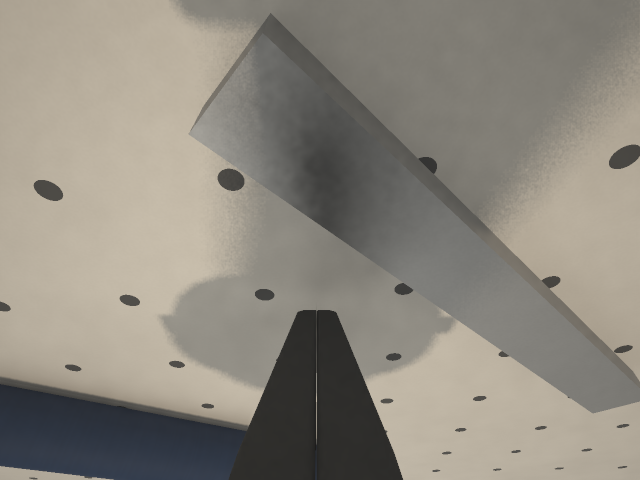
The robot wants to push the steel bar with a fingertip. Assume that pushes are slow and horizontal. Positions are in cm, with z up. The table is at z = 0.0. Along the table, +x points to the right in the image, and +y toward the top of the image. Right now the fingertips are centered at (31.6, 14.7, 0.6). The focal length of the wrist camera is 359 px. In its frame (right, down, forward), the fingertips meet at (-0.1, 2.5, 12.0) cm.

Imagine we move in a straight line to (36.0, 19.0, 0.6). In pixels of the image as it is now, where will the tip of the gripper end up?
(489, 216)

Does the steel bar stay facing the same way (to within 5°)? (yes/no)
no

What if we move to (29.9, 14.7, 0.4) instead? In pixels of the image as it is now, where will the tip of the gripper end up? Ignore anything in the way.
(264, 308)
